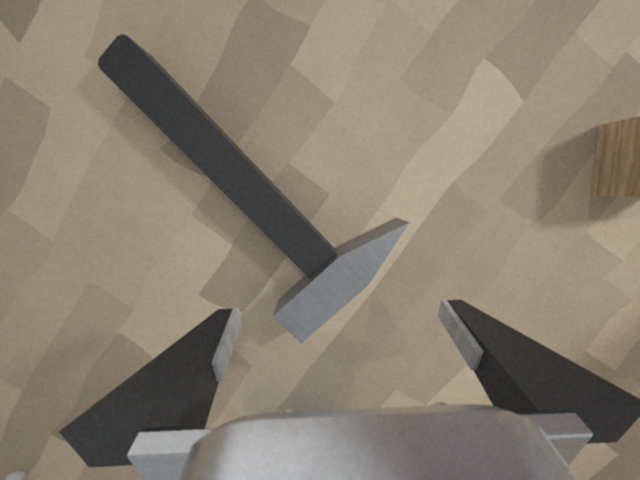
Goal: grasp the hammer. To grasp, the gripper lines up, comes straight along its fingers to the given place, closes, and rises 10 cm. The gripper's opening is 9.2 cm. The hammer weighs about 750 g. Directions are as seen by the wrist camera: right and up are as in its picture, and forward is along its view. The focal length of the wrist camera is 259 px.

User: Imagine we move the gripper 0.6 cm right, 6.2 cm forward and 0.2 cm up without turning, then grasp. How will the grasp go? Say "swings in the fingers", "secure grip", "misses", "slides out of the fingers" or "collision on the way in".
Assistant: misses

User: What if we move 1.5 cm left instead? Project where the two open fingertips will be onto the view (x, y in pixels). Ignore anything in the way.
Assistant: (208, 315) and (407, 307)

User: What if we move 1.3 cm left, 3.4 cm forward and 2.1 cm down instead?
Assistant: (235, 333) and (390, 327)
